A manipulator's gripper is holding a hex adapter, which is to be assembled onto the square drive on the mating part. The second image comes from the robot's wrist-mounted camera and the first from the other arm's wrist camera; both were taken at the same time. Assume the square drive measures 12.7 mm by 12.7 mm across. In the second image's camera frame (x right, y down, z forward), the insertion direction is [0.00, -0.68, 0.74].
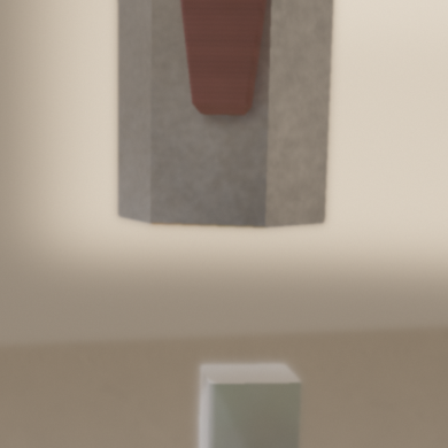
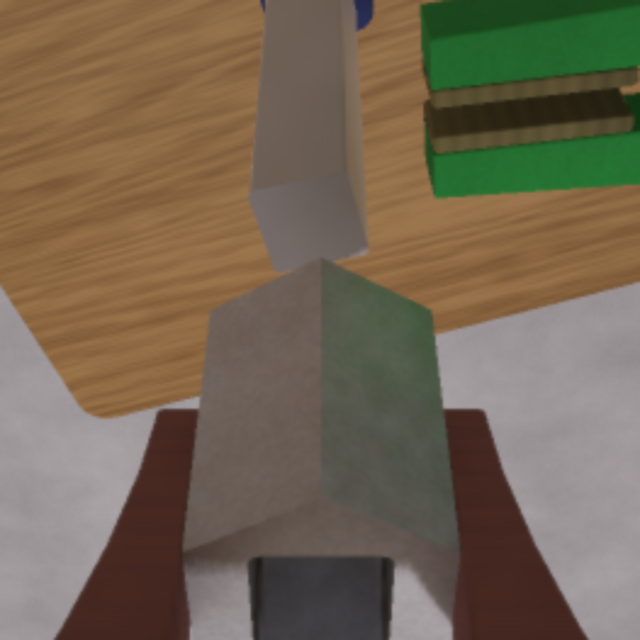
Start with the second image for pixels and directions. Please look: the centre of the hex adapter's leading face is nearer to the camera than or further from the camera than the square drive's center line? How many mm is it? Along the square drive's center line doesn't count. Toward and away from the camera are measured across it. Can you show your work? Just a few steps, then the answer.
The second image: leading end at [321, 357], square drive at [309, 223]
The first image: leading end at [220, 221], square drive at [249, 372]
Let g be the gap along the axis, d the offset away from the second image's camera, and s the offset to the right in the second image
s ≈ 1.5 mm
In the second image it looks 15.1 mm out along the axis: 0.55 g + 0.84 d - 0.01 s = 15.1
In the first image it looks 20.3 mm out along the axis: 0.98 g + 0.02 d - 0.21 s = 20.3
Solving: g = 20.9 mm, d = 4.3 mm
Final answer: Further, 4.3 mm
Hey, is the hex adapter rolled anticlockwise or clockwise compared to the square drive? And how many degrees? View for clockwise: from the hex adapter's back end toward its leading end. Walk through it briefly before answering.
Across its leading end, its midline runs from [214, 357] to [427, 357]
Matched to the square drive, that would run from [219, 377] to [425, 335]
So it's rolled about 15° clockwise
Final answer: Clockwise, 15°
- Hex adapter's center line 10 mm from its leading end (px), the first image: [221, 145]
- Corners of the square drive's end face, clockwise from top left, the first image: [199, 363], [285, 363], [303, 382], [209, 383]
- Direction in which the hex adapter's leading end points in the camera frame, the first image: [-0.03, 0.98, 0.19]
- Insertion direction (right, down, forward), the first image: [-0.03, 0.98, 0.19]
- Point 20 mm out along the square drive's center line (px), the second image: [308, 322]
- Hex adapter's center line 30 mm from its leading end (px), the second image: [321, 560]
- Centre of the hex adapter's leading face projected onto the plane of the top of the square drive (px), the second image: [321, 252]
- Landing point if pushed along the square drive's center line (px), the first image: [217, 373]
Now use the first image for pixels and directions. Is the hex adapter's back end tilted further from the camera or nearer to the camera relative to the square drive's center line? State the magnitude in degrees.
0°
